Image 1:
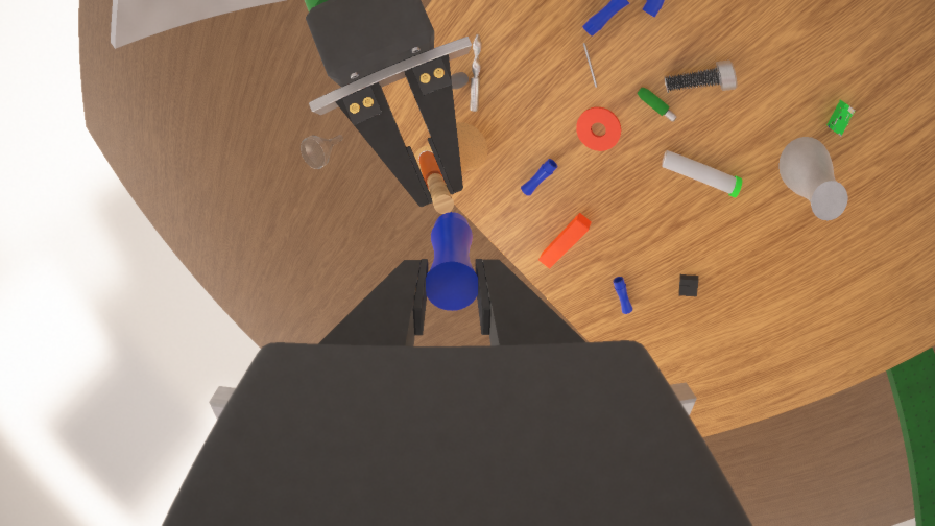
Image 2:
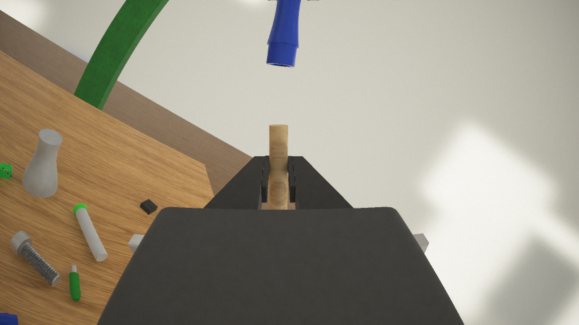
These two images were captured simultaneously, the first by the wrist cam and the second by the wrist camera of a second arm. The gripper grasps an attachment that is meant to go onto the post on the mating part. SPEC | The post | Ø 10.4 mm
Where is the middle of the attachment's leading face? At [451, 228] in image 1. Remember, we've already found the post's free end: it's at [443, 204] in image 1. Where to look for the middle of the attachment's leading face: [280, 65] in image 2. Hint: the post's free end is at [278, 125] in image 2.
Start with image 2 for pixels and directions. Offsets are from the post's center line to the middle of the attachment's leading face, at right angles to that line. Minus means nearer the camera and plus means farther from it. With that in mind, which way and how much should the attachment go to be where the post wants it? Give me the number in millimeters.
-1.6 mm
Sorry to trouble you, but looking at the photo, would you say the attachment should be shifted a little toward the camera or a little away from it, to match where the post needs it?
toward
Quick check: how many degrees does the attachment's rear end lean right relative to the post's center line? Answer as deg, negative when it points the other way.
6
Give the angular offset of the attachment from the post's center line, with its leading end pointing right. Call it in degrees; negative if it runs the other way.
-6
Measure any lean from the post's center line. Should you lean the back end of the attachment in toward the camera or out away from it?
away
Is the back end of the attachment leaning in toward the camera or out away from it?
toward
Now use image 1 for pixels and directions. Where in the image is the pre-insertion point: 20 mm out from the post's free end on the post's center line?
[448, 216]
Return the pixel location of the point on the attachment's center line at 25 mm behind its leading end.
[451, 249]
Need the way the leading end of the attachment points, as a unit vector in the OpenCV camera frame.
[-0.04, -0.41, 0.91]
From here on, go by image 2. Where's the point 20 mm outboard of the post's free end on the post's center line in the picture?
[278, 88]
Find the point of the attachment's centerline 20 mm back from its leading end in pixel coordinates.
[284, 30]
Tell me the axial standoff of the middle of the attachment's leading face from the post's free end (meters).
0.0330
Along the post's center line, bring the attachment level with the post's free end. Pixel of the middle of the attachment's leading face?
[279, 125]
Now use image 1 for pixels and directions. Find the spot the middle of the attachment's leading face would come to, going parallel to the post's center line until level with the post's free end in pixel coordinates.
[444, 207]
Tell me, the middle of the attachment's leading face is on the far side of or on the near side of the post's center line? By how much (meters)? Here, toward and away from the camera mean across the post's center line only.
0.0016 m to the far side
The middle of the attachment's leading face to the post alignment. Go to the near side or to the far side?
near side
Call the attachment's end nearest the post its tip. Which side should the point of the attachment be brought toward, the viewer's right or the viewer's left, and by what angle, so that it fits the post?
The viewer's left, 6°
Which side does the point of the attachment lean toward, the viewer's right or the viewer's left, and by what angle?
The viewer's right, 6°
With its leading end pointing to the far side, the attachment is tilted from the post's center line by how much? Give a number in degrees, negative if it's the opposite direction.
3
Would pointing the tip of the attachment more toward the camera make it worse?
No
